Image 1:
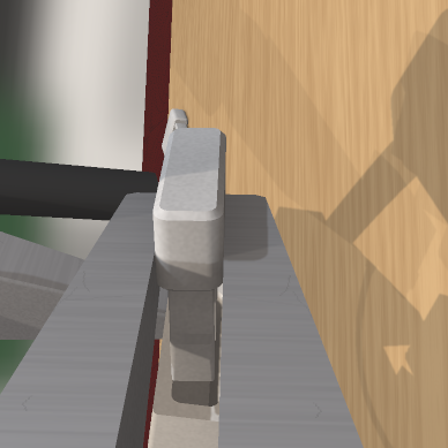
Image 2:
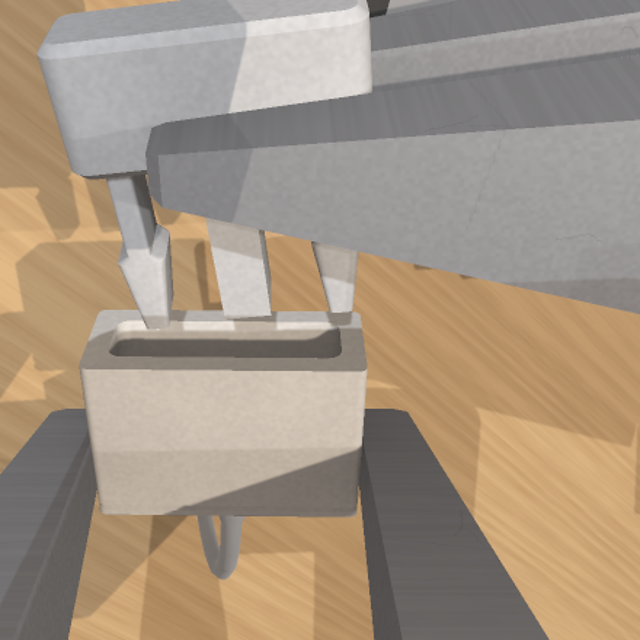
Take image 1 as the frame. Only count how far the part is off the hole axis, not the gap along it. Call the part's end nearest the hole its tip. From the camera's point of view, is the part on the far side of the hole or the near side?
The near side
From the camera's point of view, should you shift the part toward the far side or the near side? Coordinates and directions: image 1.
The far side
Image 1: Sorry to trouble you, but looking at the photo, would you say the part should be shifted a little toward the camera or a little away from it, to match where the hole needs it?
away
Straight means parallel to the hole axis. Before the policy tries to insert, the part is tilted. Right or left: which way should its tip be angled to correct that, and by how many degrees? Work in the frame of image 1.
Left, 8.6 degrees
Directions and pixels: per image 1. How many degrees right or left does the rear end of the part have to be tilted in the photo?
8.6° right.
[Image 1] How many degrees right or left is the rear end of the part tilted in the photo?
8.6° left.
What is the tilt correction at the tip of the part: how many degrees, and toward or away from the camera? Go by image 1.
6.0° away from the camera
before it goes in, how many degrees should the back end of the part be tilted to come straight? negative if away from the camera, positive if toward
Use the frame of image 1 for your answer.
+6.0°
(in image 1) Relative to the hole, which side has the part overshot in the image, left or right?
Left
